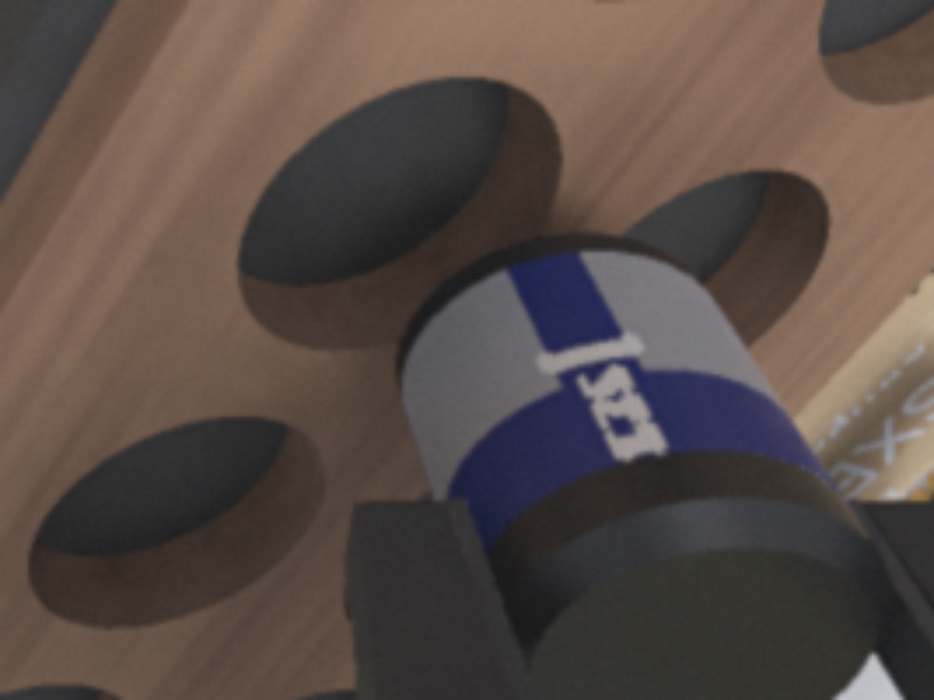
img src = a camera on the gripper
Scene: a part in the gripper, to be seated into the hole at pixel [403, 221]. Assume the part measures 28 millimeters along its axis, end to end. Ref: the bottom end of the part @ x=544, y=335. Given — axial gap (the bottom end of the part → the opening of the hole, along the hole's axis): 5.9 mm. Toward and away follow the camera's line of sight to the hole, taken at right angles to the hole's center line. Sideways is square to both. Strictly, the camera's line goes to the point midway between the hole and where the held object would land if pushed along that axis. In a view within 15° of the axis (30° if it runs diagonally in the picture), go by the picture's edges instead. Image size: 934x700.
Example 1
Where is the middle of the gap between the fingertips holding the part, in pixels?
x=639, y=523
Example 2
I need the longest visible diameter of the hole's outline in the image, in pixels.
359 px
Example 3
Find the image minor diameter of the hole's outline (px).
226 px
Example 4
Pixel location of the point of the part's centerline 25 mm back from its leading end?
x=678, y=611
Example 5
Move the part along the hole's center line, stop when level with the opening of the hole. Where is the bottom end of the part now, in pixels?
x=504, y=284
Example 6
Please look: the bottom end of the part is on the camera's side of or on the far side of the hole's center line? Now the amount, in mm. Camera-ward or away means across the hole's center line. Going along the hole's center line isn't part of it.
Far side, 16 mm
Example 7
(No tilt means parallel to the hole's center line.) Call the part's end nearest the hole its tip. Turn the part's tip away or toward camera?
toward
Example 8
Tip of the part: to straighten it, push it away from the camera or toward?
Toward
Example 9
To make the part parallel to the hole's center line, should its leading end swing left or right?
Left
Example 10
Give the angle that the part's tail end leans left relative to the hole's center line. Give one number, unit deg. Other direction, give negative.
11
